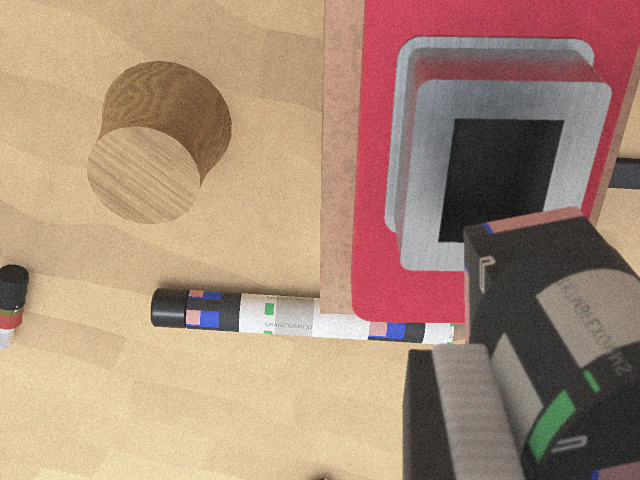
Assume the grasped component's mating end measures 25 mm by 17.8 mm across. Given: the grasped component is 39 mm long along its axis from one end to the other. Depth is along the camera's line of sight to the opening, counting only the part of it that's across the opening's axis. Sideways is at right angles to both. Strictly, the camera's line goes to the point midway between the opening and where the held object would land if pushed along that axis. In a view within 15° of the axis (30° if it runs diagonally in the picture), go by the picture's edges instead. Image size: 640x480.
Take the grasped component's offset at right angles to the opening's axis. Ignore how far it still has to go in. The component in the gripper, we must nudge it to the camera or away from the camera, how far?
To the camera, 5 mm.

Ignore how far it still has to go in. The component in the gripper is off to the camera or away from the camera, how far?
Away from the camera, 5 mm.

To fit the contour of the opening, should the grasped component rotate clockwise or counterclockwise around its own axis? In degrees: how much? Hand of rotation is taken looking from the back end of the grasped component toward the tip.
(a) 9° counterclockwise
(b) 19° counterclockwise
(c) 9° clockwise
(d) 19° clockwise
c

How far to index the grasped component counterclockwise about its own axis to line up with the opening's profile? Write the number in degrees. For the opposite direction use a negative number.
-9

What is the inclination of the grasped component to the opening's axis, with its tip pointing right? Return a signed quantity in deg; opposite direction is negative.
-7

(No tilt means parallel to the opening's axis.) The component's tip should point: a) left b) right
b

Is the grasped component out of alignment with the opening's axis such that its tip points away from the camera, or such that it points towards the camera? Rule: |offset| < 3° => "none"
towards

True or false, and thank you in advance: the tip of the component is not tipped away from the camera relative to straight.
True

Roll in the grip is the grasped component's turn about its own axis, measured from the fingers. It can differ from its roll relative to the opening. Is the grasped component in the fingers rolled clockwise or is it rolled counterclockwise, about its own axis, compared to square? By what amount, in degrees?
9° counterclockwise

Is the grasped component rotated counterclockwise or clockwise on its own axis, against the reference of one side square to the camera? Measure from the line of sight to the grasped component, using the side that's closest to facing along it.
clockwise

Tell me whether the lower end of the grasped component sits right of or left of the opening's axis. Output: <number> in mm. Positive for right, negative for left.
-3

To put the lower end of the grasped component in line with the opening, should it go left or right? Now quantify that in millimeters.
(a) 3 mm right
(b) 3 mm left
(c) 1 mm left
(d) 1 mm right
a
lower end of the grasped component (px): [515, 275]
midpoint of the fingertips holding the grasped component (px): [576, 381]
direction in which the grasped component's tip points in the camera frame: [-0.14, -0.57, 0.81]
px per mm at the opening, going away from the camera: 4.6
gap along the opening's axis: 19 mm
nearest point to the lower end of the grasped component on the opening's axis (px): [522, 246]
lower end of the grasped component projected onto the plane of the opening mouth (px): [491, 212]
